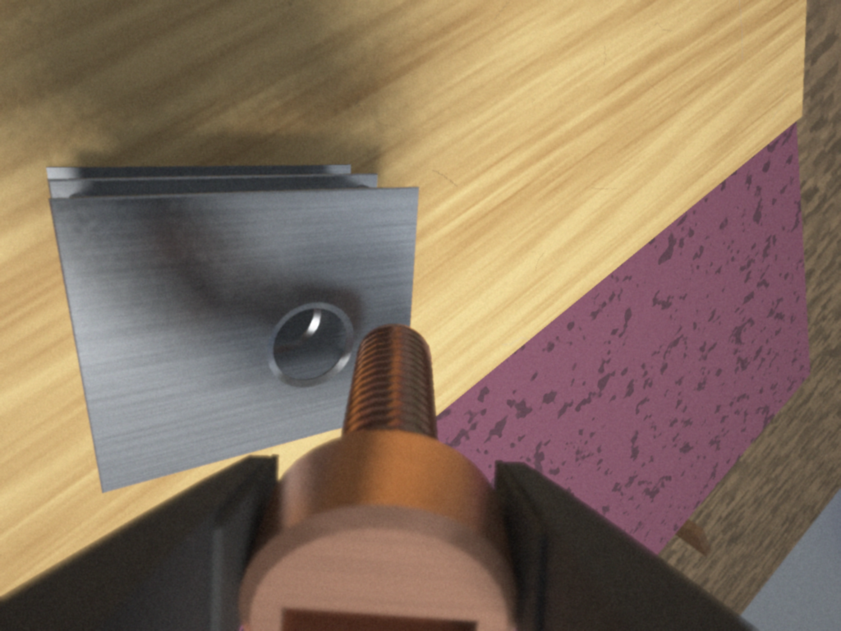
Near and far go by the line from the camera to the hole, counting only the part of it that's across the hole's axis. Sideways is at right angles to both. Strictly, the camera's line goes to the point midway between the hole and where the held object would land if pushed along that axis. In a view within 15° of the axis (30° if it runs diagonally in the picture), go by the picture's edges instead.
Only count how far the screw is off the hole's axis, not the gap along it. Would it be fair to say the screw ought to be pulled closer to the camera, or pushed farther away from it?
pulled
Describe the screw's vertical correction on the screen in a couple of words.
Move it down
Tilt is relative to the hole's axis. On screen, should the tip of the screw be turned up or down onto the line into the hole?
down
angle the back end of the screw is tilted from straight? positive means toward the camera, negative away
+21°
